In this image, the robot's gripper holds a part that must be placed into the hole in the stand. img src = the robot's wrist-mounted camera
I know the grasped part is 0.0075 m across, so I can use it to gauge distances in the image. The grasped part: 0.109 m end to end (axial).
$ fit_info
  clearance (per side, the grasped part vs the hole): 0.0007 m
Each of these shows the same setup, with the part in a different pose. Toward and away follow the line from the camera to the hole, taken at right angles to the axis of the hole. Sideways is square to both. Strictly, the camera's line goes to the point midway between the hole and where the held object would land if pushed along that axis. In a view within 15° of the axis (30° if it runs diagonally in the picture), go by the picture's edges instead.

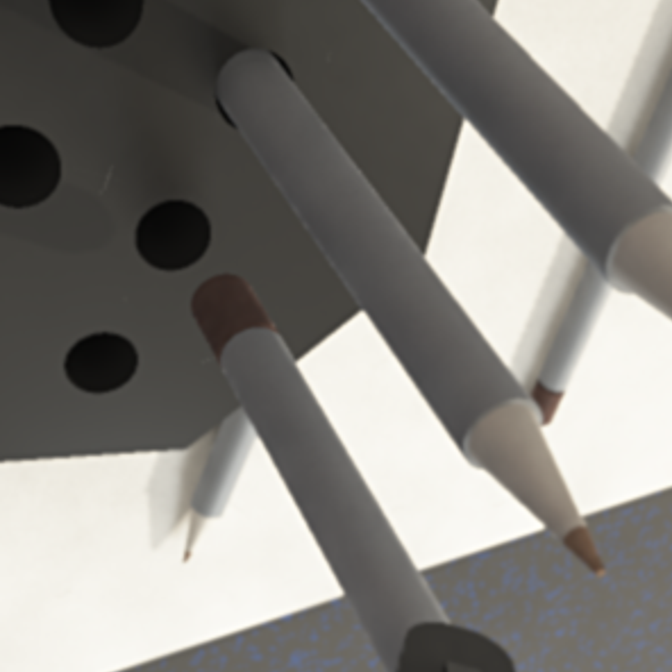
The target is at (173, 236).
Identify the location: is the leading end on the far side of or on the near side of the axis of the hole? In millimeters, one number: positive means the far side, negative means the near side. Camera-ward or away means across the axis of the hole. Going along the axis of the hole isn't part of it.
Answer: 5.0
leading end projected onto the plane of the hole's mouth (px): (200, 264)

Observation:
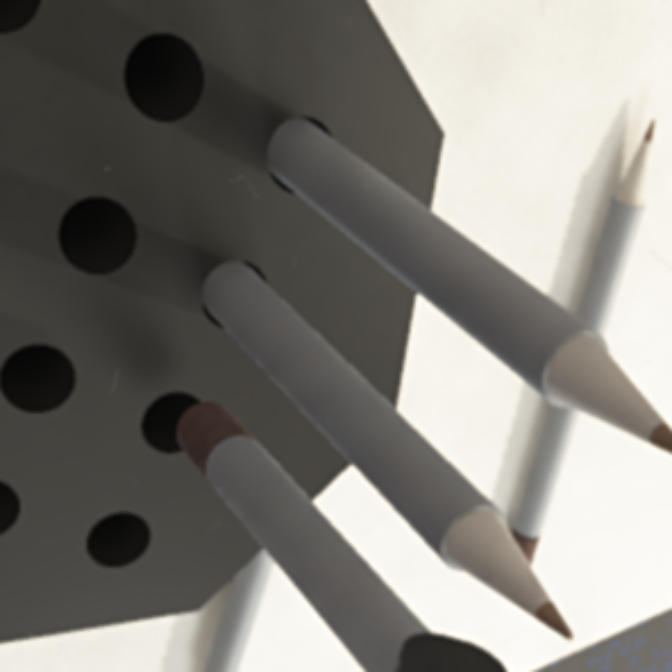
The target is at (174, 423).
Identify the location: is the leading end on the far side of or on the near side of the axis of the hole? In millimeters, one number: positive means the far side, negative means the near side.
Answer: -3.0
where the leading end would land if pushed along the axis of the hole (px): (177, 395)

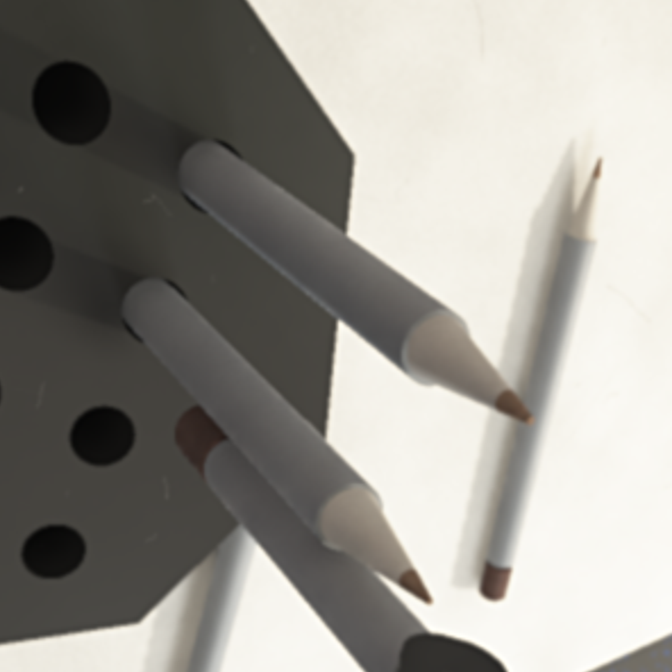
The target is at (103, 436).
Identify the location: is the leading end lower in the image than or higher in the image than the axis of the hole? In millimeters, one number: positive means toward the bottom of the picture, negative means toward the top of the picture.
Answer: -7.4
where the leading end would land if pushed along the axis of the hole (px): (151, 371)

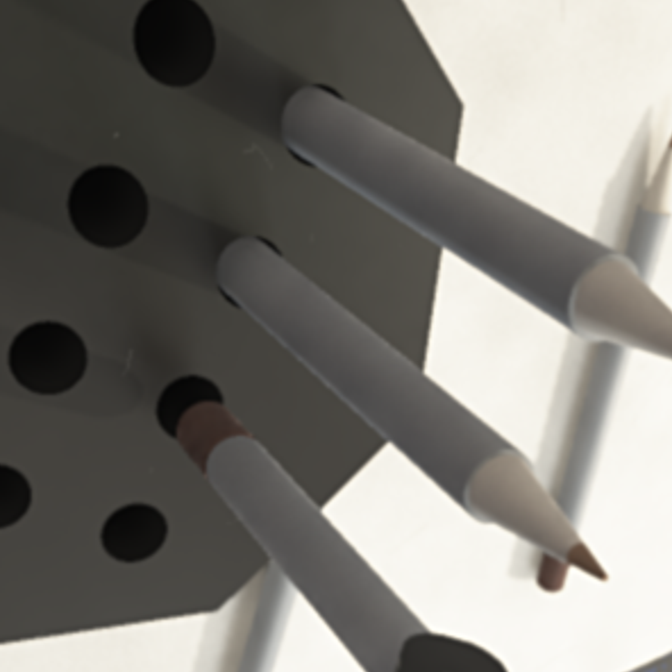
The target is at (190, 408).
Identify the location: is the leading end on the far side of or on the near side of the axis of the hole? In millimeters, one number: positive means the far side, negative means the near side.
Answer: 0.4
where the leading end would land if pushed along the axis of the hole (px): (190, 412)

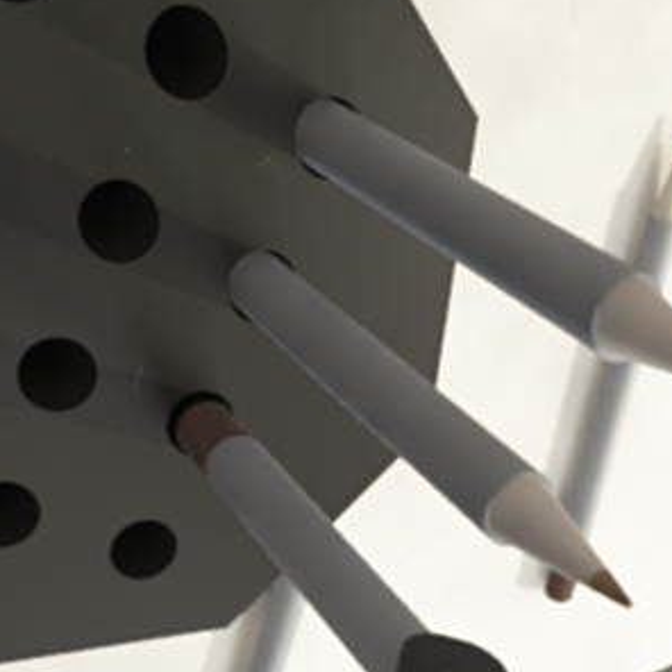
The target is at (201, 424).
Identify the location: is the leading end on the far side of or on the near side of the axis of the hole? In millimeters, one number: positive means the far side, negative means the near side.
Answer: 0.0
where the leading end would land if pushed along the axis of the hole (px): (201, 424)
